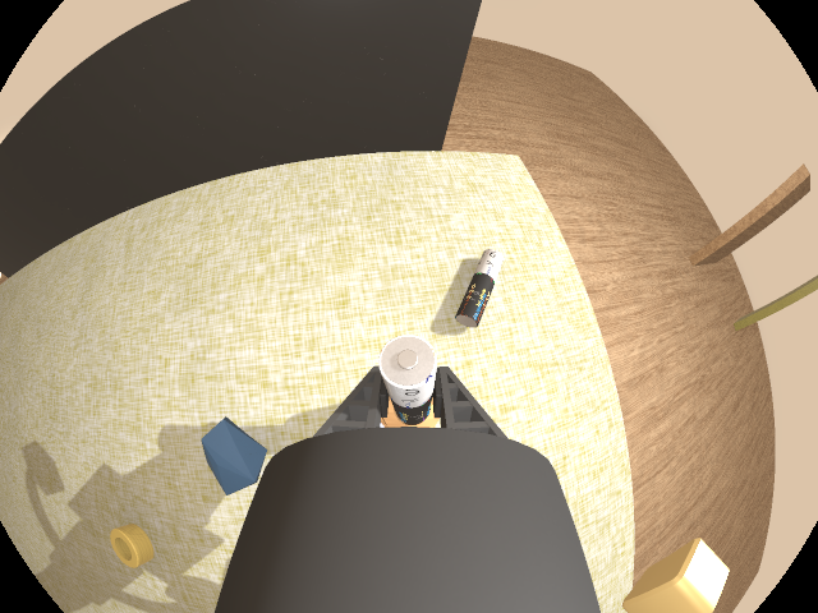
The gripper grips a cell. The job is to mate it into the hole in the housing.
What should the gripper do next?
Swing the cell's back end 9° right and 12° down in the image, pivoting on its tip. Then guide it straight in.
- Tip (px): (412, 407)
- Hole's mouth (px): (411, 407)
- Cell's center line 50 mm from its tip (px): (409, 376)
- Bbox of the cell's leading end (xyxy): [395, 390, 430, 424]
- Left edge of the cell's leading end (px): (395, 408)
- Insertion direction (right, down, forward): [-0.12, 0.36, 0.93]
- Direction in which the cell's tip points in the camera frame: [0.04, 0.55, 0.84]
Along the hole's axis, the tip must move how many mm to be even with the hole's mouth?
Unclear from nearly end-on: roughly 0 to 15 mm. A look from the side would help.
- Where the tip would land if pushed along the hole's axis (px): (412, 407)
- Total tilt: 15°
